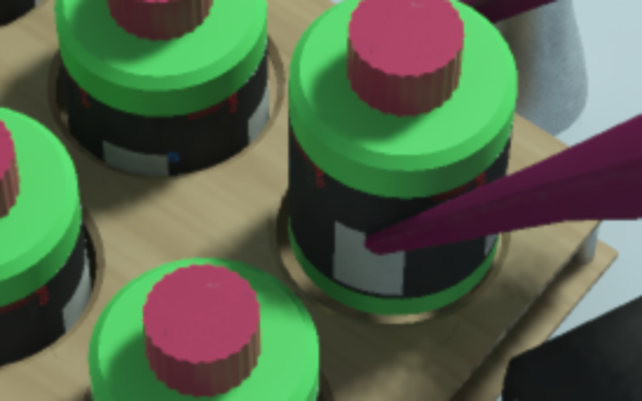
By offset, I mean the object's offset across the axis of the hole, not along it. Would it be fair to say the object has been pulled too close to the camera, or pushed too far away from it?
pulled

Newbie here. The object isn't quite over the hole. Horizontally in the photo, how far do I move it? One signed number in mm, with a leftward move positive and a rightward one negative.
+0.9 mm

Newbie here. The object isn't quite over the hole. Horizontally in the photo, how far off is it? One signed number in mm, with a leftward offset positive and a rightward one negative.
-0.9 mm
